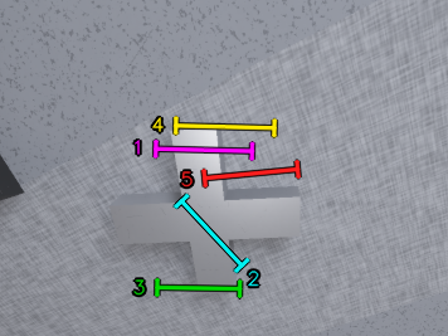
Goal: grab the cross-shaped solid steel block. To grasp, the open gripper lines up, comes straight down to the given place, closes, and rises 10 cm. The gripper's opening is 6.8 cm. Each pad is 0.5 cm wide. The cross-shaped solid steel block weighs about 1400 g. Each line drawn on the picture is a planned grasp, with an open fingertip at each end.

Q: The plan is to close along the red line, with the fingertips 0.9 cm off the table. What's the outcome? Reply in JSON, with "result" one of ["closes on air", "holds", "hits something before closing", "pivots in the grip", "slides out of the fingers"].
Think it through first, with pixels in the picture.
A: Open fingertips: [204, 178] and [297, 169]
Way in: a finger hits the cross-shaped solid steel block at [200, 188].
Answer: {"result": "hits something before closing"}
